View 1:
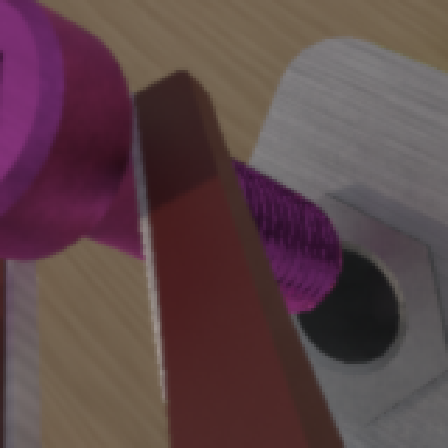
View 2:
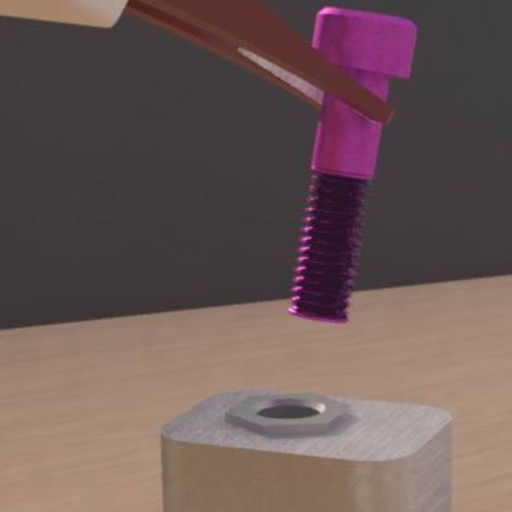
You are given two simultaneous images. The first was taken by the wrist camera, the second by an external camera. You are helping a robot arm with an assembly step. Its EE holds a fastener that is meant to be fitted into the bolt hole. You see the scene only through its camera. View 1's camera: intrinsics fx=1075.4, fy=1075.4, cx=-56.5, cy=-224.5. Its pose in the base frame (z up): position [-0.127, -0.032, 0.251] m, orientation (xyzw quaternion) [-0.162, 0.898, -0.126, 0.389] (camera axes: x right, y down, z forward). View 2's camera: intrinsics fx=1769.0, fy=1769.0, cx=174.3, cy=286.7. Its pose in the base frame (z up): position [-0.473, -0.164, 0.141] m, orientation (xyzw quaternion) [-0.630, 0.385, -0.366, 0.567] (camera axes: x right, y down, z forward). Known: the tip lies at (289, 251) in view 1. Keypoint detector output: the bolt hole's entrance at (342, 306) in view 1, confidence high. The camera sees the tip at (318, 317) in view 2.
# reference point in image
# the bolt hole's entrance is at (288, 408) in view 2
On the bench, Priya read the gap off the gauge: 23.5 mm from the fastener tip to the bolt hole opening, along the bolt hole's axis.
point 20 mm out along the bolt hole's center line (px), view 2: (286, 332)
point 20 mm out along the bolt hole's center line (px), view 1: (301, 312)
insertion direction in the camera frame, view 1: [0.57, 0.32, 0.76]
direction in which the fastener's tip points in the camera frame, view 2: [-0.15, 0.98, 0.10]
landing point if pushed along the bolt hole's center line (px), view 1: (337, 250)
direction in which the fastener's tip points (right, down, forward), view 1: [0.63, 0.47, 0.62]
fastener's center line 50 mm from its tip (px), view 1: (96, 164)
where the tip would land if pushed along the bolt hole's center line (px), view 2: (319, 407)

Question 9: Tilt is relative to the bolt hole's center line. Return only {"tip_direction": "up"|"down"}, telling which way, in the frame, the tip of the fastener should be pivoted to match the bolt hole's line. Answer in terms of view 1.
{"tip_direction": "up"}

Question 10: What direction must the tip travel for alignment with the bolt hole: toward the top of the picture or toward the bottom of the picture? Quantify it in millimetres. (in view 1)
down, 7.8 mm

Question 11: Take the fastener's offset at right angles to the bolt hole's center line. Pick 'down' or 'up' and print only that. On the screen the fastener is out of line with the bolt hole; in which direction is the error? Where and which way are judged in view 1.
up

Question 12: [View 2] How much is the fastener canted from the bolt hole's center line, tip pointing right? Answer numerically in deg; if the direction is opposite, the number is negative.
-10

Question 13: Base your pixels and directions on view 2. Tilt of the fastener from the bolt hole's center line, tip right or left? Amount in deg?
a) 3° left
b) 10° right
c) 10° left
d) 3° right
c

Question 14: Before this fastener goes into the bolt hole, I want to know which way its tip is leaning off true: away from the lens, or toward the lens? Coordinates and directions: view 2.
Toward the lens

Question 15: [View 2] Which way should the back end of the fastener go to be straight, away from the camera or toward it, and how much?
Toward the camera, 7 degrees.
